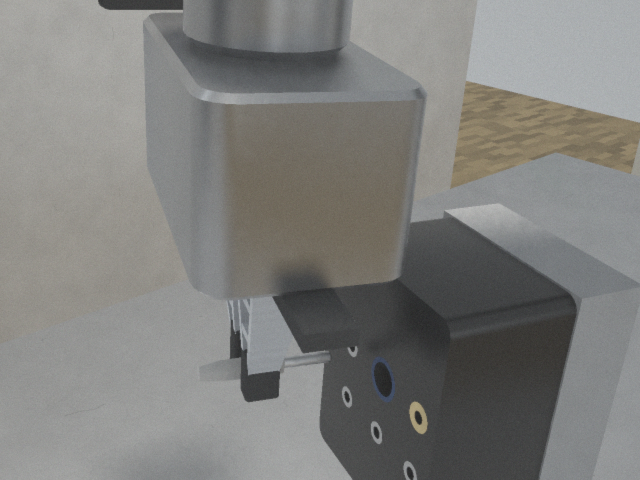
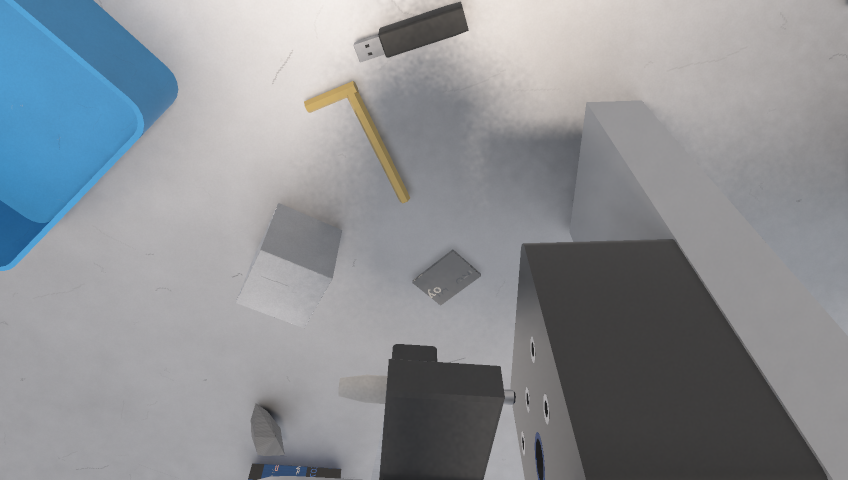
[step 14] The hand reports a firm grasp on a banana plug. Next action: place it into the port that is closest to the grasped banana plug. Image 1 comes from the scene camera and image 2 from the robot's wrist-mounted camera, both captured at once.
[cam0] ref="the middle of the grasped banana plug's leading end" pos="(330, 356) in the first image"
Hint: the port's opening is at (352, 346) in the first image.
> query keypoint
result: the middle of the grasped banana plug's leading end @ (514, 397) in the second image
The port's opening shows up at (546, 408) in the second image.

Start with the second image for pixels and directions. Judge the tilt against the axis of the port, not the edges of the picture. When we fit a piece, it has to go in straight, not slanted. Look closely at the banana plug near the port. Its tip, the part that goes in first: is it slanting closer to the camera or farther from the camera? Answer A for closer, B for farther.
B

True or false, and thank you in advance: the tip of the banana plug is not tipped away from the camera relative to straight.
False

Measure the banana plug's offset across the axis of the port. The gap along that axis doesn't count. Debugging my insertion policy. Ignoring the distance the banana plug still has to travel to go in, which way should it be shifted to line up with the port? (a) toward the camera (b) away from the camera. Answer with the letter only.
a

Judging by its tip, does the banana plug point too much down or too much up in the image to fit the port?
down

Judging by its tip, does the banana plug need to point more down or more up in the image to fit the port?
up

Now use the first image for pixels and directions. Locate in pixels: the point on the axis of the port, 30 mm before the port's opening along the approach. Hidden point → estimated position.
(274, 361)

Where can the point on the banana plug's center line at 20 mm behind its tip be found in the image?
(275, 363)

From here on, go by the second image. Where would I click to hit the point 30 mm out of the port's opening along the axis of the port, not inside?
(432, 411)

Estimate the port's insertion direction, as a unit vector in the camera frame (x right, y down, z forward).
[1.00, -0.03, -0.01]

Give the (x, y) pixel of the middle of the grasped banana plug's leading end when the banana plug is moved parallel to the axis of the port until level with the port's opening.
(544, 396)

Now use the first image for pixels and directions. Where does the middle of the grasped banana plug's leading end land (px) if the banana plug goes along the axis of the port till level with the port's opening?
(350, 352)

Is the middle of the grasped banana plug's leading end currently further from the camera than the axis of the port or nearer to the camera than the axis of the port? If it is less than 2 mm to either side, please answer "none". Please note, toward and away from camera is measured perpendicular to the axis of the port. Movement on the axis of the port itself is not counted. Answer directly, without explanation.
Further
